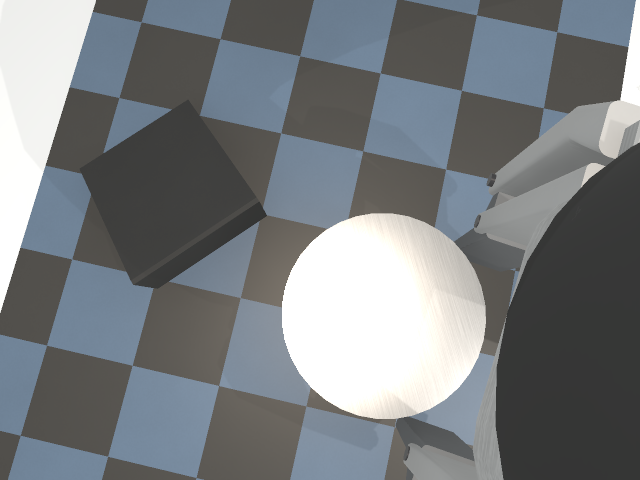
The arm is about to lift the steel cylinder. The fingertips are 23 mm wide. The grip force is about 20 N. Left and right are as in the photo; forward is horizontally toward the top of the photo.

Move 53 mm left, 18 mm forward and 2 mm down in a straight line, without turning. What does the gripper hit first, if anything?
The steel cylinder
